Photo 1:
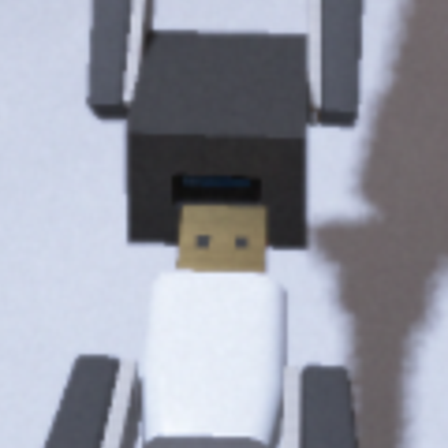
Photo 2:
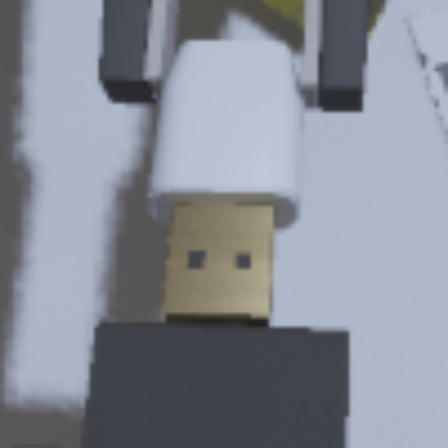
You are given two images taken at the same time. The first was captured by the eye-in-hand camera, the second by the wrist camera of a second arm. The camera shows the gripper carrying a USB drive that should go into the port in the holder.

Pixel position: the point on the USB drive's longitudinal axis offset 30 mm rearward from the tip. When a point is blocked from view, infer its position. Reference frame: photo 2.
[235, 65]
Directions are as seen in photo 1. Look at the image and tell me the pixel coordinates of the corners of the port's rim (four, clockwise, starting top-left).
[171, 174], [260, 176], [260, 209], [172, 206]
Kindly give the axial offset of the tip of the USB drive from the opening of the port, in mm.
2 mm
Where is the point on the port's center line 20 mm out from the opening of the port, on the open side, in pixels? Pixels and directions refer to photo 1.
[203, 312]
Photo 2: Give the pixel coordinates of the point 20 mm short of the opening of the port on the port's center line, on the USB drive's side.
[239, 147]
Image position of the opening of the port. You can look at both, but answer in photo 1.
[216, 191]
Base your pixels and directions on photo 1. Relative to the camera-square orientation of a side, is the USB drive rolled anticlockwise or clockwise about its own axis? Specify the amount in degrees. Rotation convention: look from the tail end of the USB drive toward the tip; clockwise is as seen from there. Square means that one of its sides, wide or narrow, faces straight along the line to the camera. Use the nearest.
anticlockwise, 4 degrees
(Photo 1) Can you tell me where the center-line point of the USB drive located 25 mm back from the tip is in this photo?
[211, 406]
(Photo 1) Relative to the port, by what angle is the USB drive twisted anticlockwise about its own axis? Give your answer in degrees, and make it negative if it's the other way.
0
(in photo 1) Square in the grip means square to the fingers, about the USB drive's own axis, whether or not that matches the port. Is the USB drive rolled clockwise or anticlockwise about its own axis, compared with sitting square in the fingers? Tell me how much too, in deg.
0 degrees
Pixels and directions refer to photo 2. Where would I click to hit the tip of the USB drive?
[216, 325]
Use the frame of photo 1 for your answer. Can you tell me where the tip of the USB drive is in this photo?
[225, 216]
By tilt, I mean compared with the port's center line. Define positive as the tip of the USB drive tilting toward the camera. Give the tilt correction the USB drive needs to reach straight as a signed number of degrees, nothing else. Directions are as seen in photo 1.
-9
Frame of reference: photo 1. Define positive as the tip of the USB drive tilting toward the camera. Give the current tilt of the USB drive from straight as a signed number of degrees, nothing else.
9
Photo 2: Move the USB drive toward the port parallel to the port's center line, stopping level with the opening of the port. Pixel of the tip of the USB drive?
[214, 349]
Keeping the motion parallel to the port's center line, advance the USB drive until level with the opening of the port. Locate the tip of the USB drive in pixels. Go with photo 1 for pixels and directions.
[226, 204]
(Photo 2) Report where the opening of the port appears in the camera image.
[226, 346]
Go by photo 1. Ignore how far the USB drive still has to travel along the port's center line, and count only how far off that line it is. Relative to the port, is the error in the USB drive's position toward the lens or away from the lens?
Away from the lens
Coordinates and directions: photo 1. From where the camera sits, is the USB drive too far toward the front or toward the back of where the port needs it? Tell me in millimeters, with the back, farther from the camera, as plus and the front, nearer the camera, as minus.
+2 mm
